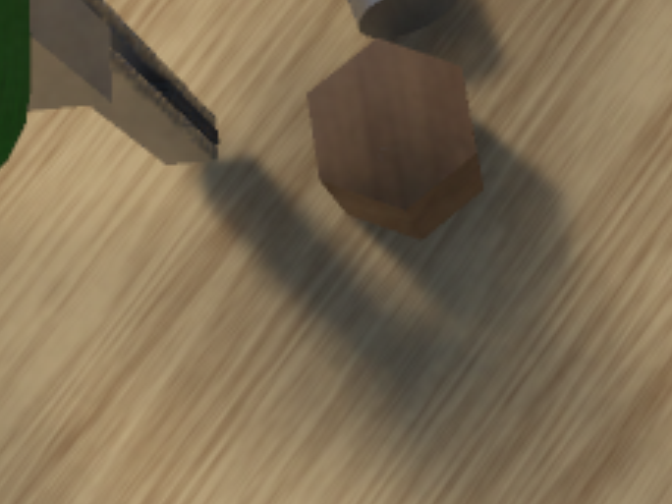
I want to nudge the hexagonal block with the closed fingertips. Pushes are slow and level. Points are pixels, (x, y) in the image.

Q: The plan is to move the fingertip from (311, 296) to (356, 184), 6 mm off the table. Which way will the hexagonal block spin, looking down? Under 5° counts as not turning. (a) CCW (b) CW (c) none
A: b
